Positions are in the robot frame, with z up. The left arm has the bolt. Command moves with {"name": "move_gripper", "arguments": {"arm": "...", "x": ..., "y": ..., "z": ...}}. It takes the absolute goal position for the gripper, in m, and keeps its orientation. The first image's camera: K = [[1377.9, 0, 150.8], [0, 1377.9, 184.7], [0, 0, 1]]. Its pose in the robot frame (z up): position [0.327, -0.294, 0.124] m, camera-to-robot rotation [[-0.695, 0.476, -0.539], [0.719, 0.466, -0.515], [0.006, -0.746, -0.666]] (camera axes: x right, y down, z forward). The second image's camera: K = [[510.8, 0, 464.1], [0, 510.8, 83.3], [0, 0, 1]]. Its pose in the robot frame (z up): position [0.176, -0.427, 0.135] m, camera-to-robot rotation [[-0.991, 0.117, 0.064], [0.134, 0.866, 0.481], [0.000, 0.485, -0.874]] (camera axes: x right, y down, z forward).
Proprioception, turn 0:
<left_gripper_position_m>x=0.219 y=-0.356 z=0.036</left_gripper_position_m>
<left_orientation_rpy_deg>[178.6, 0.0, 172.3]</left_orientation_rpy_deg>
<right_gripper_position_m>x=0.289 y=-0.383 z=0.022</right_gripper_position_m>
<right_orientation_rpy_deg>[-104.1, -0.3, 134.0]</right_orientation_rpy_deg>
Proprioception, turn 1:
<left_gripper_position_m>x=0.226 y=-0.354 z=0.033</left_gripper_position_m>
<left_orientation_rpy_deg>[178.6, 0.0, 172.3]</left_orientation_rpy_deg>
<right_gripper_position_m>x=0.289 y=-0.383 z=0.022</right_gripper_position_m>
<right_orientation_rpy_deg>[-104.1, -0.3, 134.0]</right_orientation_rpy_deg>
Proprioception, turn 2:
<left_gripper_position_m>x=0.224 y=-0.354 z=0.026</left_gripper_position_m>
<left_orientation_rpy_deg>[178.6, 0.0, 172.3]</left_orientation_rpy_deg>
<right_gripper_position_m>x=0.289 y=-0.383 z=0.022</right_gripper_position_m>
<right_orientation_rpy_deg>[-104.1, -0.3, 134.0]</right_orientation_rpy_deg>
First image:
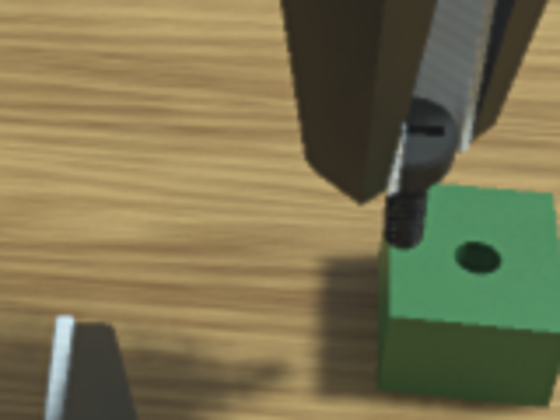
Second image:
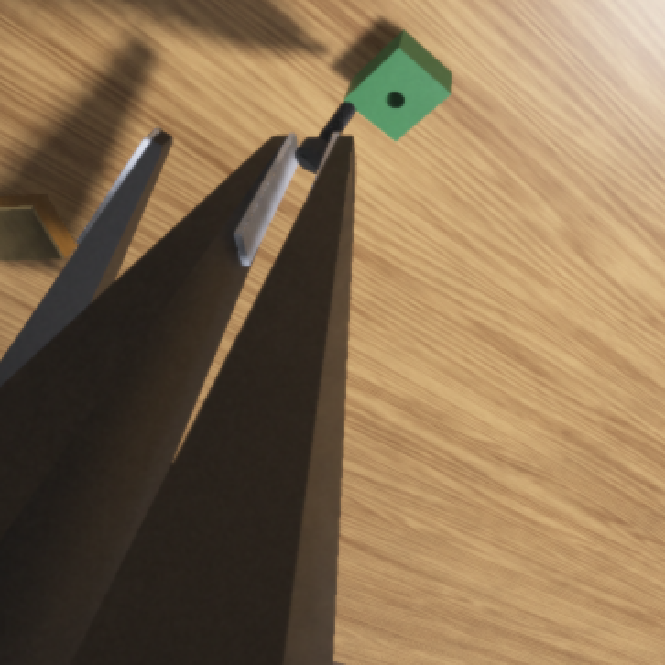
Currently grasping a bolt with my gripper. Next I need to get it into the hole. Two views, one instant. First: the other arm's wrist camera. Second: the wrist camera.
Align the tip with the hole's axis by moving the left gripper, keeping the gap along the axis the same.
{"name": "move_gripper", "arguments": {"arm": "left", "x": 0.212, "y": -0.349, "z": 0.026}}
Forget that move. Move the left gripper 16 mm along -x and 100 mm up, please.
{"name": "move_gripper", "arguments": {"arm": "left", "x": 0.208, "y": -0.354, "z": 0.126}}
